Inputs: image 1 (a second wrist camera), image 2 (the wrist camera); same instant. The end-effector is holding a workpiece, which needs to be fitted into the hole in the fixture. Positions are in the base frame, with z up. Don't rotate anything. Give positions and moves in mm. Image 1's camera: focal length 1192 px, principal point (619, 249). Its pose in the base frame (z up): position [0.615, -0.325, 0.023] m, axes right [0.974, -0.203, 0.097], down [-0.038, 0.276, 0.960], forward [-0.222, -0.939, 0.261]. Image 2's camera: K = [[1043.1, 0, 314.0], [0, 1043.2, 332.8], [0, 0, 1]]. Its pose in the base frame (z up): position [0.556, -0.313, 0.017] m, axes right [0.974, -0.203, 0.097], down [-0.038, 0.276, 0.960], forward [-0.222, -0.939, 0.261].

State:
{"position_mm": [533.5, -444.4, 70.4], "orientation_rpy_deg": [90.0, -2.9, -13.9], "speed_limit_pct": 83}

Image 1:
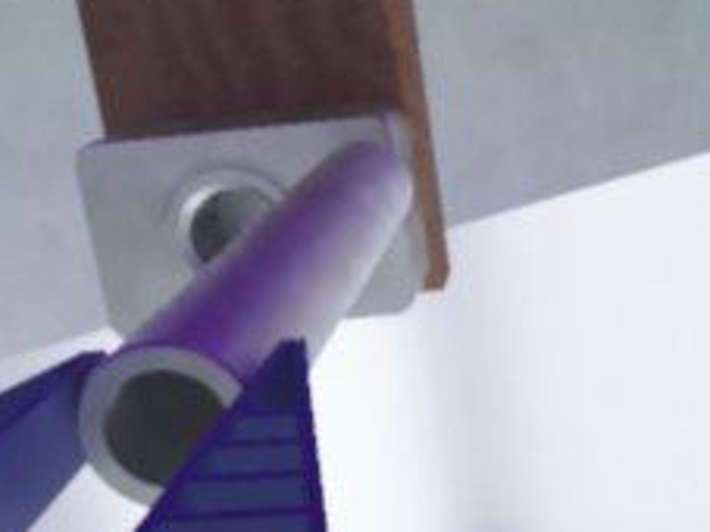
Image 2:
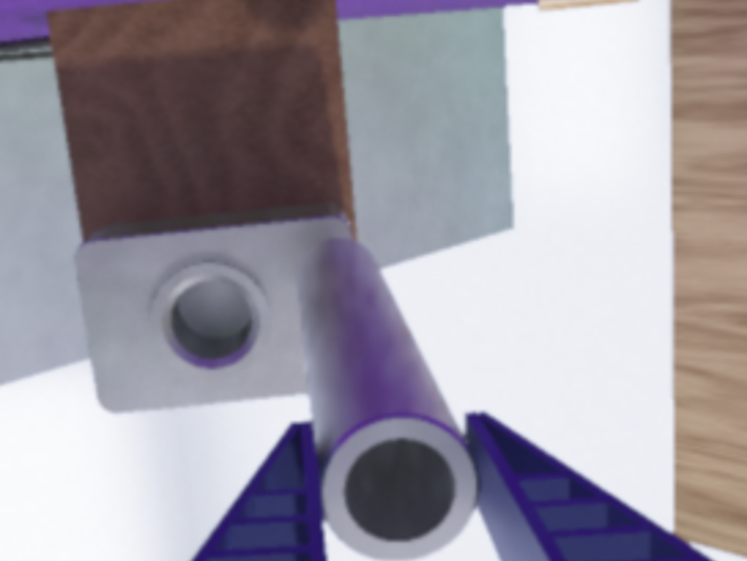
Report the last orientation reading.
[90.0, -2.9, -13.9]
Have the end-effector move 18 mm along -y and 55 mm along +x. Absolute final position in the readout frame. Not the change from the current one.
[588.5, -462.4, 70.4]
